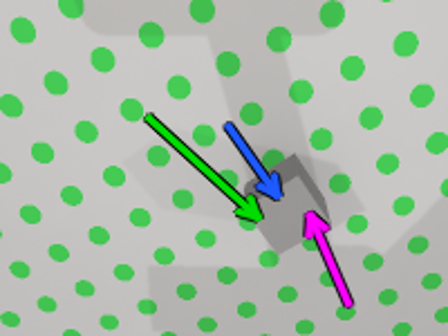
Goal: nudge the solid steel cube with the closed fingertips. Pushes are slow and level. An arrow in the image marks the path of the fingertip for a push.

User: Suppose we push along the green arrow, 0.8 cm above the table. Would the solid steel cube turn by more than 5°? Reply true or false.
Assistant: true
